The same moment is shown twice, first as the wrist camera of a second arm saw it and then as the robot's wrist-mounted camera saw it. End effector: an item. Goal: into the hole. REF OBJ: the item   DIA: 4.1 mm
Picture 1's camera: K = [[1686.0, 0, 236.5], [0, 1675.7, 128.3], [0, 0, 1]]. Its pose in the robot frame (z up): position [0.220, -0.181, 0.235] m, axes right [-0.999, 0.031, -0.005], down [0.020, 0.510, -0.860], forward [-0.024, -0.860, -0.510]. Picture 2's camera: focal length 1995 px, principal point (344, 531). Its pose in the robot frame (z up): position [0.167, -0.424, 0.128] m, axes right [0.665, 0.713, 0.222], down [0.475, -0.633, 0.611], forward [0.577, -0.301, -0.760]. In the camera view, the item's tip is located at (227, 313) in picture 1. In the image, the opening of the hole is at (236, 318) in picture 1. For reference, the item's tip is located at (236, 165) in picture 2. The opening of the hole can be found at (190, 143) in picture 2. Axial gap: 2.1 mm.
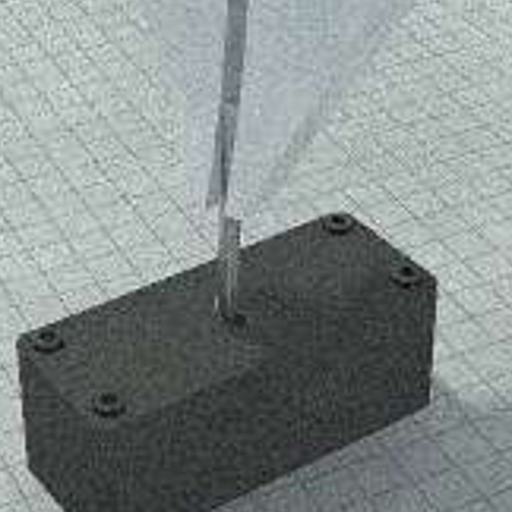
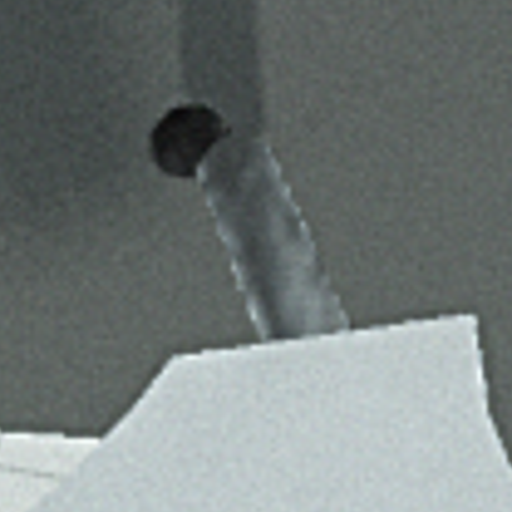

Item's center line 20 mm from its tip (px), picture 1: (230, 231)
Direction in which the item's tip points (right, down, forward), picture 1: [-0.03, 0.85, 0.53]
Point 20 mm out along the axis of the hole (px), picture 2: (261, 344)
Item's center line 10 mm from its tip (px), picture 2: (271, 252)
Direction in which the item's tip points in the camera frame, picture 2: [-0.22, -0.58, 0.79]
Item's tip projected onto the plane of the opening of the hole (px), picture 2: (229, 146)
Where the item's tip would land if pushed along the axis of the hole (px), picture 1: (227, 322)
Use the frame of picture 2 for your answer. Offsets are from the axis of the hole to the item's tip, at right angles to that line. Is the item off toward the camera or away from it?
away
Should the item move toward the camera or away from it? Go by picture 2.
toward
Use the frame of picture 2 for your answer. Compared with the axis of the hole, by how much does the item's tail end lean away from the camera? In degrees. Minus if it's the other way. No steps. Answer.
-3
